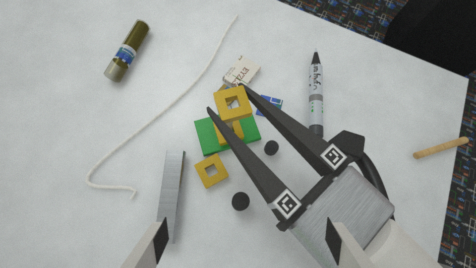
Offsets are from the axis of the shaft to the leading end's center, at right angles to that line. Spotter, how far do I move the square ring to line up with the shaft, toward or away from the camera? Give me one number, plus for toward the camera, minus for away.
+2 mm
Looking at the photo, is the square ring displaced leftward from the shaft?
No
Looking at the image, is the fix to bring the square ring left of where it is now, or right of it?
The fix is to bring it left.
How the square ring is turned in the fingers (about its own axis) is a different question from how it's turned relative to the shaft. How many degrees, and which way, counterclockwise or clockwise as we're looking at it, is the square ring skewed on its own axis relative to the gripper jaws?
24 degrees clockwise
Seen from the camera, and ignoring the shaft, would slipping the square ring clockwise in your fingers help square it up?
No
